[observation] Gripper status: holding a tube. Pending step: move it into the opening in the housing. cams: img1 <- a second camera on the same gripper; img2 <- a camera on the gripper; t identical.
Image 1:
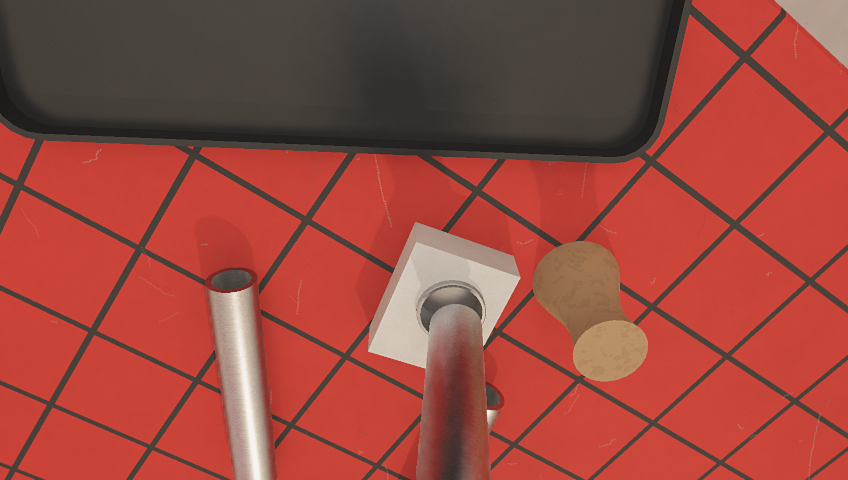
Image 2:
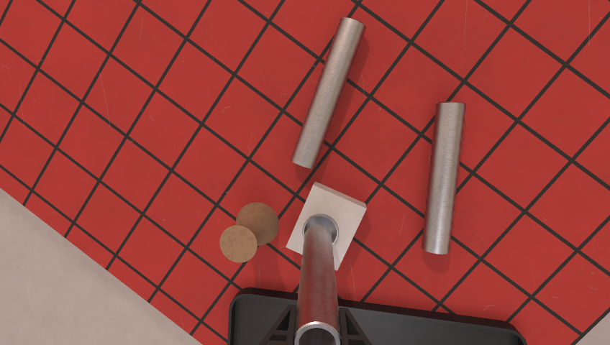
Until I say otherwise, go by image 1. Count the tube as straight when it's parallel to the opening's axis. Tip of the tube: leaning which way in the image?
Right

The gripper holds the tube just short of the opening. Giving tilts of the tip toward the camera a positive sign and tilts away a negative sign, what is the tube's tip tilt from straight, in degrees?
-5°

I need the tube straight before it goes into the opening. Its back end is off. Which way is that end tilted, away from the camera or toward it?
Toward the camera.

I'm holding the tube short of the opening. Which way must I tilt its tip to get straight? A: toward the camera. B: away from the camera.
A

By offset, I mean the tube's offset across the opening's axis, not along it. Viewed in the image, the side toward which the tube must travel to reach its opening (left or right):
Left

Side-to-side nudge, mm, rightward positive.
-1.0 mm

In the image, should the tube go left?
Yes
